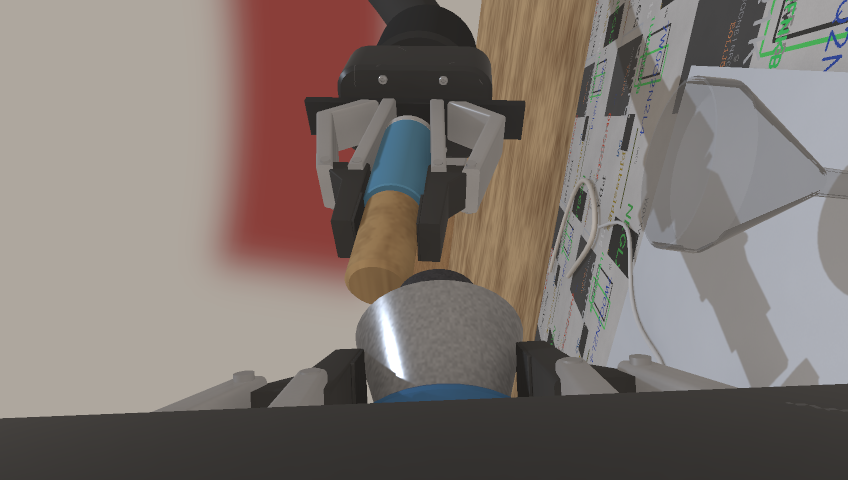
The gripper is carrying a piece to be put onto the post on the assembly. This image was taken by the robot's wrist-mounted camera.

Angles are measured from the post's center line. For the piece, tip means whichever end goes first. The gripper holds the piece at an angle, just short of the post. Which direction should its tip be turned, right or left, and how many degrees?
Right, 5 degrees
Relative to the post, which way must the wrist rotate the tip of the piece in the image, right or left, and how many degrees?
Right, 5 degrees
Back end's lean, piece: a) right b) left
a
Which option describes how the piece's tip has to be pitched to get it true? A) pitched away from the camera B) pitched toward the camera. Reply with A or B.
B
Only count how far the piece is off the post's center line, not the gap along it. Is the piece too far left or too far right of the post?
right
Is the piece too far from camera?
No
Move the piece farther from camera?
Yes
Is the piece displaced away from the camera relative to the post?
No
